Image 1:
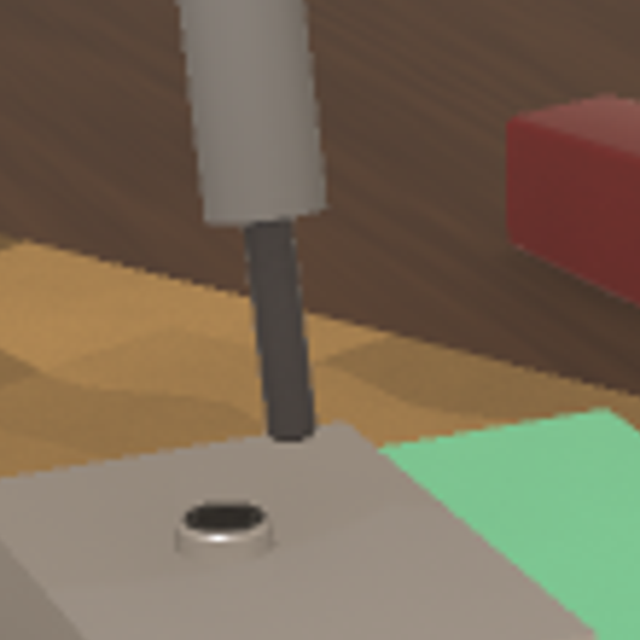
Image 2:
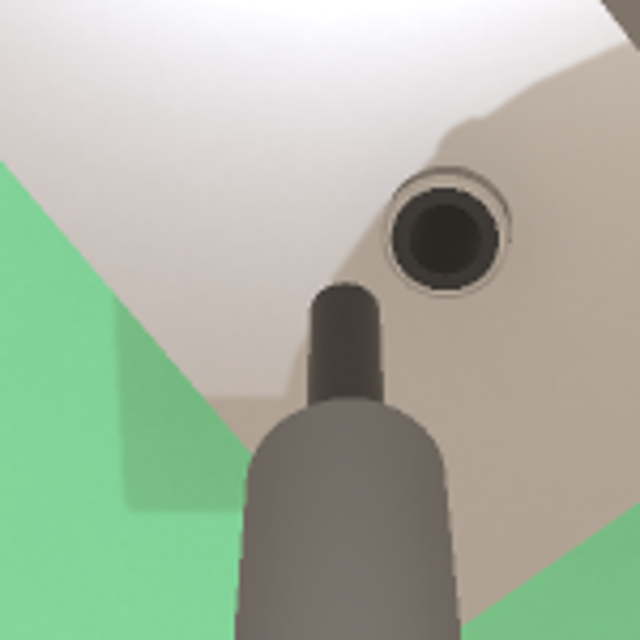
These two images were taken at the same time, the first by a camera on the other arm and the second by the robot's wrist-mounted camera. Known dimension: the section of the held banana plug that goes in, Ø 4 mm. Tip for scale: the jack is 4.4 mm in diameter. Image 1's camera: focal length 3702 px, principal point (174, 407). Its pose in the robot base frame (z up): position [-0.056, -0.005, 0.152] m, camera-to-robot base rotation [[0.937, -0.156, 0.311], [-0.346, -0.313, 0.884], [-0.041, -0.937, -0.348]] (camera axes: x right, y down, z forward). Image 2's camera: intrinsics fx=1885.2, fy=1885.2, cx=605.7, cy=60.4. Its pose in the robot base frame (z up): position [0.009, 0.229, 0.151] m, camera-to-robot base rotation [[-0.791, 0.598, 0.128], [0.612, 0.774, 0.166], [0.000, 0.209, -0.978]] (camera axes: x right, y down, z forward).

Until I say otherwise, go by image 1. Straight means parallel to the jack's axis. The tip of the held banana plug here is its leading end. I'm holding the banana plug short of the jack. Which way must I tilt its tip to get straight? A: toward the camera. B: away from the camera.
B
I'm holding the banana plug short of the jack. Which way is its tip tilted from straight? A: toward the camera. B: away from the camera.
A
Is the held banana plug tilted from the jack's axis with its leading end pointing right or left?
Right
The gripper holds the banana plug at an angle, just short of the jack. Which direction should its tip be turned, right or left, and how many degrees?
Left, 5 degrees
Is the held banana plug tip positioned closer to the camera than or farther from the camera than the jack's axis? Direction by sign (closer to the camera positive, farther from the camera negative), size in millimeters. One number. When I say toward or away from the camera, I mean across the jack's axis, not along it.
-0.6
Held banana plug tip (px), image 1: (293, 439)
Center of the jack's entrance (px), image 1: (224, 518)
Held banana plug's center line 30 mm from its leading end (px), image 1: (248, 60)
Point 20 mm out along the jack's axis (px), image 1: (214, 278)
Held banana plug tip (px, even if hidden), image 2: (344, 309)
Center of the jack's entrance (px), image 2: (445, 239)
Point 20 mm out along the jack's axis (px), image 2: (411, 360)
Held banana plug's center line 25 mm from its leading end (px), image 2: (347, 572)
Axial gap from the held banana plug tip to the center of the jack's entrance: 6.3 mm
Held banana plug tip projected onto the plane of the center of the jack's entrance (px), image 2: (358, 274)
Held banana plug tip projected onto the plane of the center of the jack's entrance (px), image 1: (295, 512)
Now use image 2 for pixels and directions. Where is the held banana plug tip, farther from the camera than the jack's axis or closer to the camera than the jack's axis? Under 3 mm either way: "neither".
Farther
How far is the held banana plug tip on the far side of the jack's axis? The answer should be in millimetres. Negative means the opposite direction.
3.8
